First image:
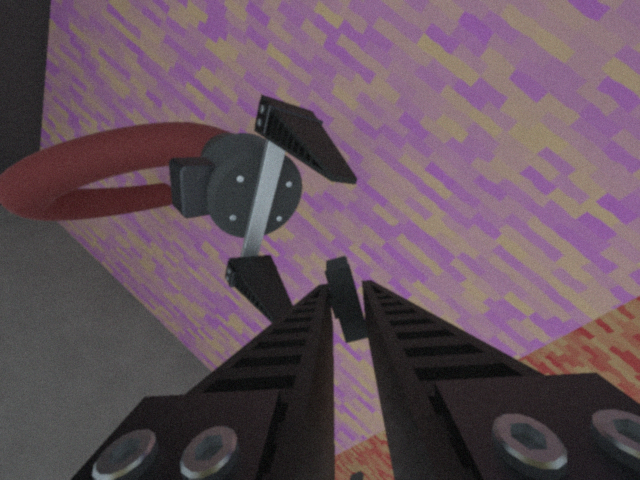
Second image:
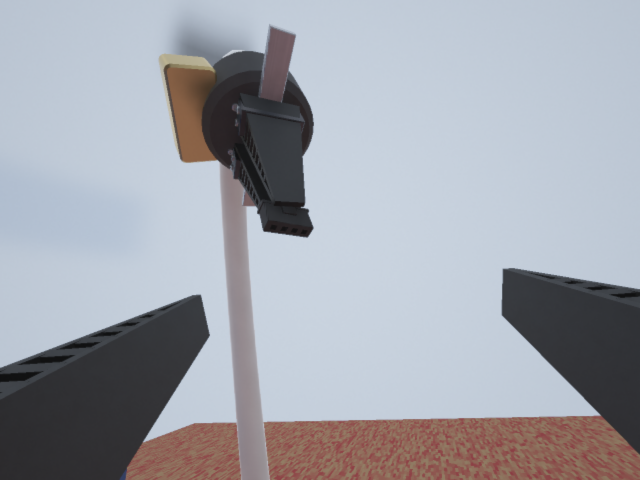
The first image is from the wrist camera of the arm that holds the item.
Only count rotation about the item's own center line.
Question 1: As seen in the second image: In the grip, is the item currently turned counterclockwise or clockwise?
clockwise

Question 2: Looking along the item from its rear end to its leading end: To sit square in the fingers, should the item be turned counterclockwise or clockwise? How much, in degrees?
10 degrees clockwise
